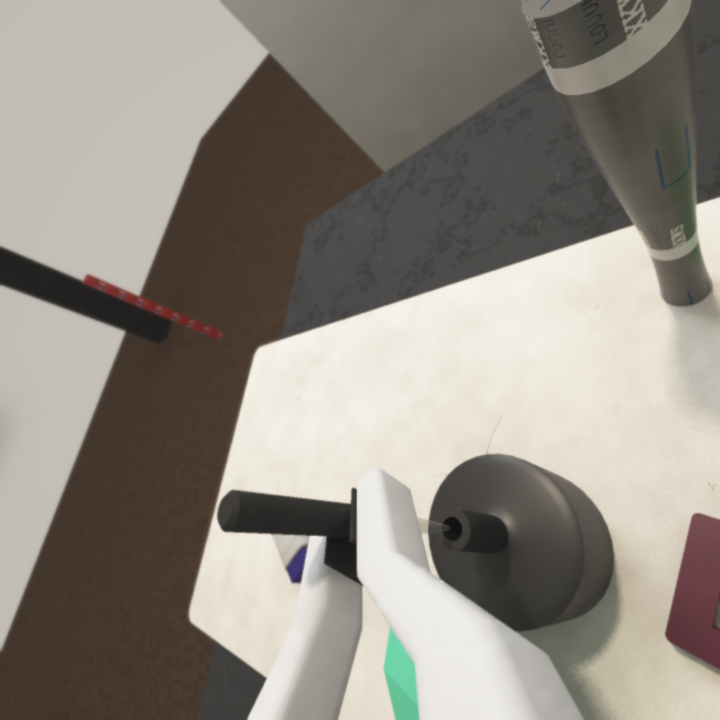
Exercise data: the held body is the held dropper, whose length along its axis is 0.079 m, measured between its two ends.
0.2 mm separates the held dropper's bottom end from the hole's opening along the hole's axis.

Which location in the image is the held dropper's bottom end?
(448, 528)
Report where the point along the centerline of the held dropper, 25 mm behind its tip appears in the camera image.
(399, 524)
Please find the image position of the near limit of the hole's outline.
(462, 530)
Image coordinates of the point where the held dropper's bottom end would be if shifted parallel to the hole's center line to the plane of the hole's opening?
(448, 528)
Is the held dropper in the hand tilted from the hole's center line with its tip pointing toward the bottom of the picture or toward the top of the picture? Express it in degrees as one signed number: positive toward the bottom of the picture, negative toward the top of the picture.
-1
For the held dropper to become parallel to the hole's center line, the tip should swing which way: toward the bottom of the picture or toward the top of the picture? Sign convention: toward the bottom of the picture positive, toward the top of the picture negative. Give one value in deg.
+1
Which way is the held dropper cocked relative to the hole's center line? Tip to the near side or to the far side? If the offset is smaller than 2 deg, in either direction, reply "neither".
neither
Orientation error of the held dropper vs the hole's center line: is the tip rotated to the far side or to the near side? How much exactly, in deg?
Near side, 2 deg
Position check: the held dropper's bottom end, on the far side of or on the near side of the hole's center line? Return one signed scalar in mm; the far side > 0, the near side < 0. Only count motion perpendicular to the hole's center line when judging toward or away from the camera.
+1.4
